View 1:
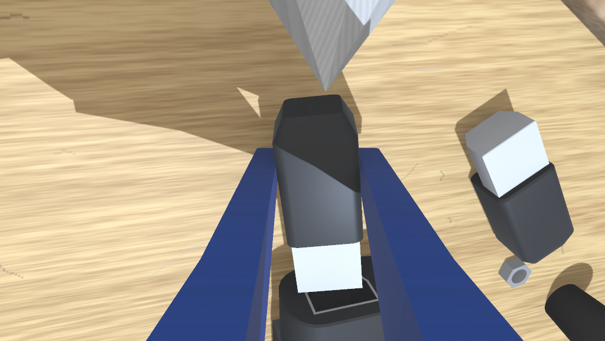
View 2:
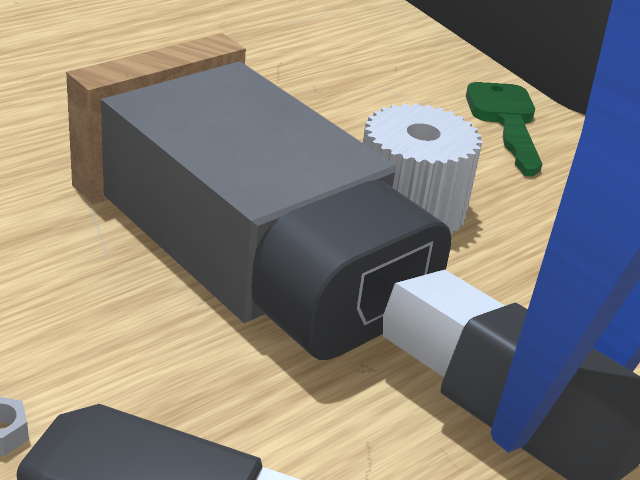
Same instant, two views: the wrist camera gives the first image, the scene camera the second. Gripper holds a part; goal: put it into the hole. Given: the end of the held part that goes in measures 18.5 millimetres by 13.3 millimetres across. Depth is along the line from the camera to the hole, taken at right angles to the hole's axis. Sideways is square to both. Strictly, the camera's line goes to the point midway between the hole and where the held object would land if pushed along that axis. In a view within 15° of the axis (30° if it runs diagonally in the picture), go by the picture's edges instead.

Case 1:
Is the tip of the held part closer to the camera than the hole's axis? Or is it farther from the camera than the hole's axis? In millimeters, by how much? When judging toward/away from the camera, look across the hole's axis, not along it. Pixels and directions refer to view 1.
Farther, 2 mm
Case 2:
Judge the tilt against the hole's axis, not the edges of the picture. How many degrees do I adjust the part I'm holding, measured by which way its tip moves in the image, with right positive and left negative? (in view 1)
-6°
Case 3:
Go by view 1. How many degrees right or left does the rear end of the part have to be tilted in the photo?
6° right.
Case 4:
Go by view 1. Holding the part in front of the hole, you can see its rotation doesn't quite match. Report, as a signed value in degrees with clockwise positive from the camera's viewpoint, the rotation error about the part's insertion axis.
+17 degrees
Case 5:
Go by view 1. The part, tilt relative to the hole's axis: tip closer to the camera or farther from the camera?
Farther
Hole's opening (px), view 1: (338, 290)
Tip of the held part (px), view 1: (329, 275)
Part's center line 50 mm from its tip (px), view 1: (313, 121)
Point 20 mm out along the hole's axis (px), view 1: (341, 234)
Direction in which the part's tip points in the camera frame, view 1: [0.10, 0.87, 0.48]
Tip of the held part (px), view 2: (409, 302)
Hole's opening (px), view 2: (393, 285)
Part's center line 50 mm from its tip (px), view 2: (618, 436)
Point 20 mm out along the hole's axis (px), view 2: (462, 338)
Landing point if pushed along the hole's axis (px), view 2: (398, 294)
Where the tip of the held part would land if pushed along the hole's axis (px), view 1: (328, 284)
